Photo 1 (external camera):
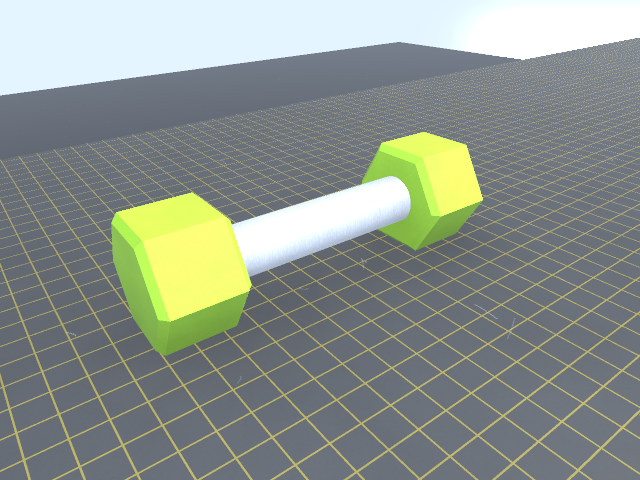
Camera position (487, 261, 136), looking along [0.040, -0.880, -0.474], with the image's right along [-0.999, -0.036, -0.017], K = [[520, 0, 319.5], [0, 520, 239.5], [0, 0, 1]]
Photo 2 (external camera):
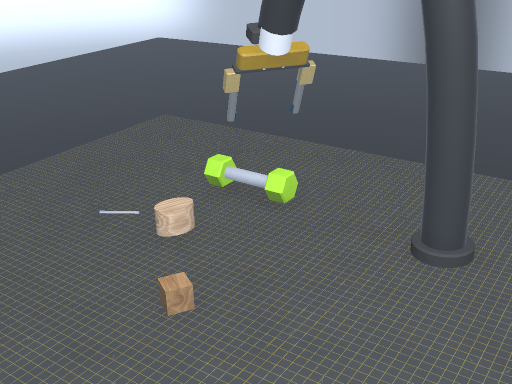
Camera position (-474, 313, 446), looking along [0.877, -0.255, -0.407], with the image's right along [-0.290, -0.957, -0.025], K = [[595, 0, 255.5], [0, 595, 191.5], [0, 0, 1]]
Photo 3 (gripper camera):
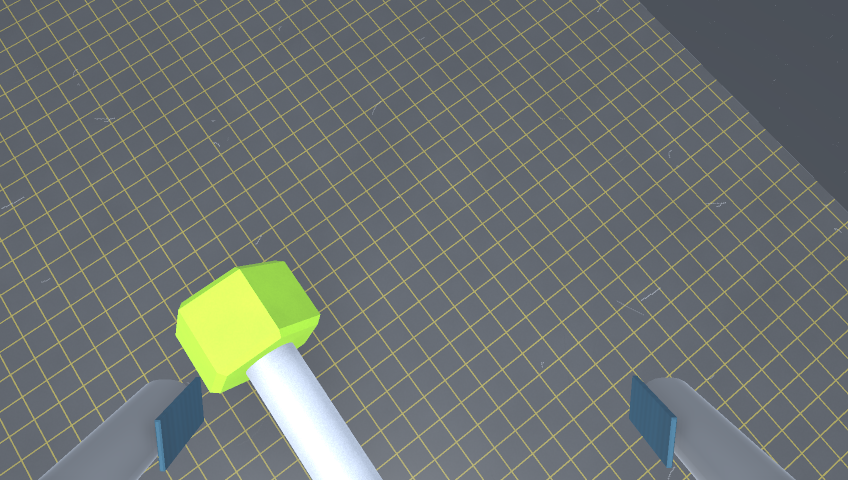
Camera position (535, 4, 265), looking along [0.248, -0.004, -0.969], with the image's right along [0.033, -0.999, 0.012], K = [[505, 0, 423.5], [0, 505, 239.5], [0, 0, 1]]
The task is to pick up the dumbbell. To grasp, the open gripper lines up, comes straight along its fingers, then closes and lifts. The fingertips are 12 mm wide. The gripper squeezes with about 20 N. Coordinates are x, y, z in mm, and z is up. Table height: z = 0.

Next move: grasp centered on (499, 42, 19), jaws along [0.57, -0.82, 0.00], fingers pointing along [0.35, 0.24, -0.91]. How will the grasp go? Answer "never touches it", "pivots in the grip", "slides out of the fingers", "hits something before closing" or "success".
success
